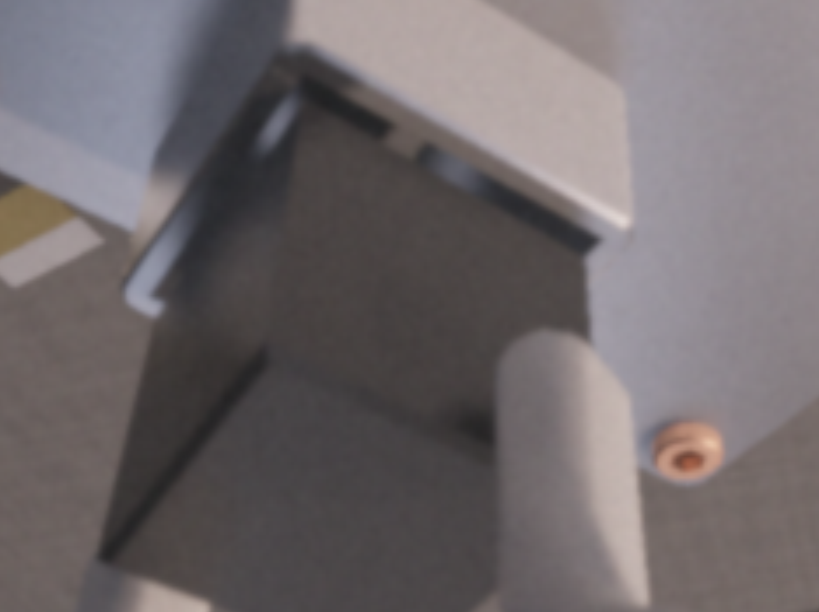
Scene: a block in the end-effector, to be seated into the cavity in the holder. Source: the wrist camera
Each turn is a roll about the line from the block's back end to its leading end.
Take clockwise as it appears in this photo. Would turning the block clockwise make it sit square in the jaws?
Yes
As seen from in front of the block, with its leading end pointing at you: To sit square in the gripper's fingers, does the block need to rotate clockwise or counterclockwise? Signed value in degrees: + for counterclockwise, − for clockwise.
21
